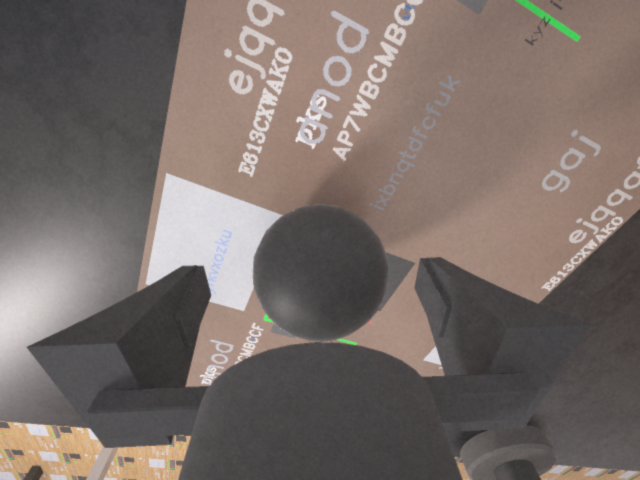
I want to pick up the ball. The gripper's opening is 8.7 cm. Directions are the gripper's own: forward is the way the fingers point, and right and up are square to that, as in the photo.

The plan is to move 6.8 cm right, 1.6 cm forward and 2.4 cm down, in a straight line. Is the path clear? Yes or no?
No

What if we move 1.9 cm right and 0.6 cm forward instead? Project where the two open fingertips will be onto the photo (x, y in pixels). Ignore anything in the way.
(255, 269) and (454, 262)

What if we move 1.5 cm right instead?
(245, 279) and (452, 272)

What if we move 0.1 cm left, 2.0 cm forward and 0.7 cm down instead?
(221, 265) and (399, 259)

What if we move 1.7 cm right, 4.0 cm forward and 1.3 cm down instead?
(264, 250) and (421, 245)
